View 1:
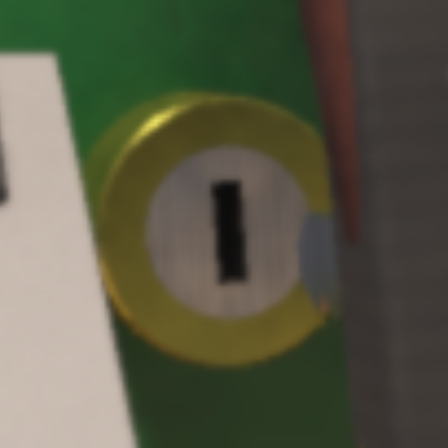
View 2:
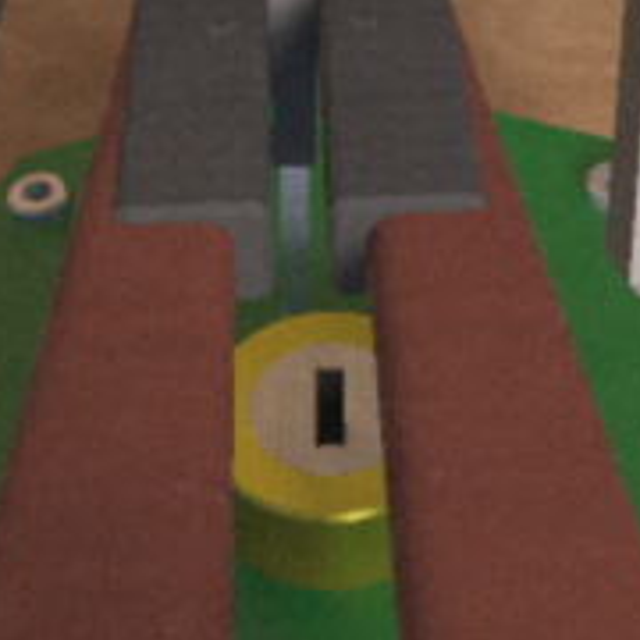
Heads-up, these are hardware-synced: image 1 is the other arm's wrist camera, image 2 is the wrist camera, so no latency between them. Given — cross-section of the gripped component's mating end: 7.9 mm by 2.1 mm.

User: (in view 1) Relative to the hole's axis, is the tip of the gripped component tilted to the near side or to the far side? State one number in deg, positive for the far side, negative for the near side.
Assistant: 1
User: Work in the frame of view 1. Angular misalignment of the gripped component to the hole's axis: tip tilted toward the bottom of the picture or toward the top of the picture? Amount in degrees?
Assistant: 0 degrees
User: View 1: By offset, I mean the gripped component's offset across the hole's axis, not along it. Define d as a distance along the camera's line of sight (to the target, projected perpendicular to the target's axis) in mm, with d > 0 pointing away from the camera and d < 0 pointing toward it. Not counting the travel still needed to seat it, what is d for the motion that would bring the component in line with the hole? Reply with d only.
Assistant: -2.7
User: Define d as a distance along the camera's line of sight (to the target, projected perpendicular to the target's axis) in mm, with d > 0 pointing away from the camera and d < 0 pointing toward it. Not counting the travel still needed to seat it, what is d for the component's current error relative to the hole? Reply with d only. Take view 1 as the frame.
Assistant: 2.7
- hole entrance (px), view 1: (229, 232)
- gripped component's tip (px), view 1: (311, 259)
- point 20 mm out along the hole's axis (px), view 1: (321, 265)
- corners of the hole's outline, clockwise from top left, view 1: (210, 181), (241, 179), (248, 282), (217, 285)
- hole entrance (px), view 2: (330, 406)
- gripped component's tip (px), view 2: (295, 302)
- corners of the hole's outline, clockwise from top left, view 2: (314, 368), (344, 367), (346, 447), (315, 447)
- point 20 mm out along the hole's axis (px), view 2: (325, 229)
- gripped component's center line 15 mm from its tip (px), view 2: (293, 161)
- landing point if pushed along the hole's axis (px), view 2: (299, 398)
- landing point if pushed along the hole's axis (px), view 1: (261, 241)
